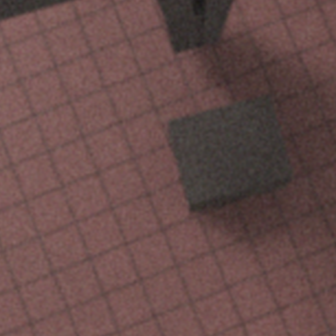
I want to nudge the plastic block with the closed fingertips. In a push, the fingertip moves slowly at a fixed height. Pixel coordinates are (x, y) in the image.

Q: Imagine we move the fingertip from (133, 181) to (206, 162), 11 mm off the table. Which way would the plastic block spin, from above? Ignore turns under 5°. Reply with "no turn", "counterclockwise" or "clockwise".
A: no turn

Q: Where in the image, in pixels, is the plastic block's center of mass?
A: (228, 155)

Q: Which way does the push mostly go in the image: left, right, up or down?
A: right
